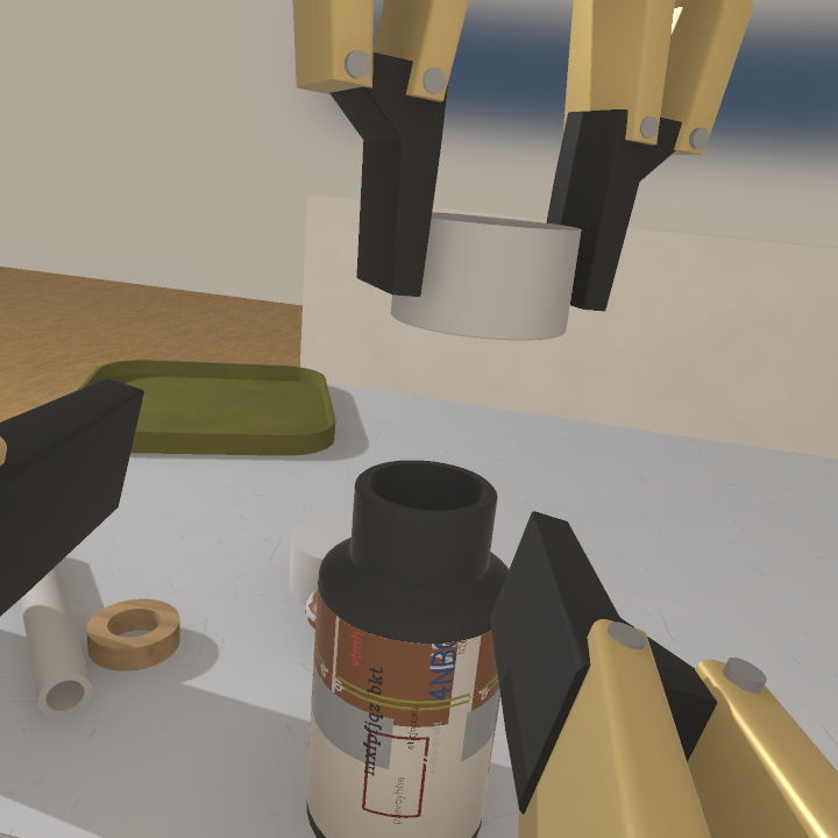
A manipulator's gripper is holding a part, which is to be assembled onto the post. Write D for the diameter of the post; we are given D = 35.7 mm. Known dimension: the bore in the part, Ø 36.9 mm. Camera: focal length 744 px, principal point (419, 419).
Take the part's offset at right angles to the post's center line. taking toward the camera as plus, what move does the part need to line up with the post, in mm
+4.4 mm
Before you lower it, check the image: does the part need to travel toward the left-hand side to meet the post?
Yes
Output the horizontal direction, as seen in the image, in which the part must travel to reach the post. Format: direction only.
left
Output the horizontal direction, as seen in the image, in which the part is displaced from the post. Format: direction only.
right
